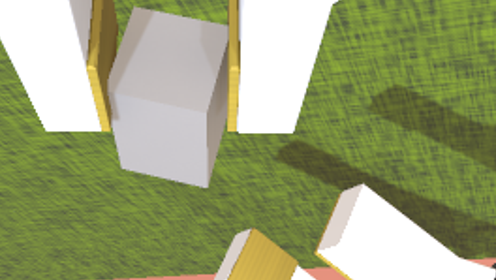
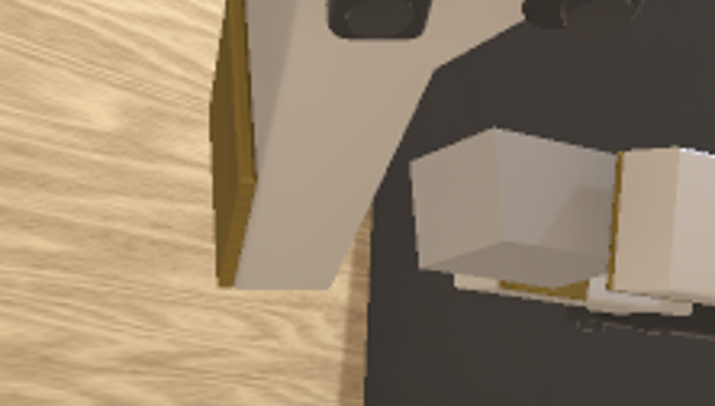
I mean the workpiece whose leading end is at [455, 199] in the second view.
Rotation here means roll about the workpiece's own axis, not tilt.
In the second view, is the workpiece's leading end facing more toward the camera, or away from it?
toward

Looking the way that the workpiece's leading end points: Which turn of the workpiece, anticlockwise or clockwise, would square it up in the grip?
anticlockwise

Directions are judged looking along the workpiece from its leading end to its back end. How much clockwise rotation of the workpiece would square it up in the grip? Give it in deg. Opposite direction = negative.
+14
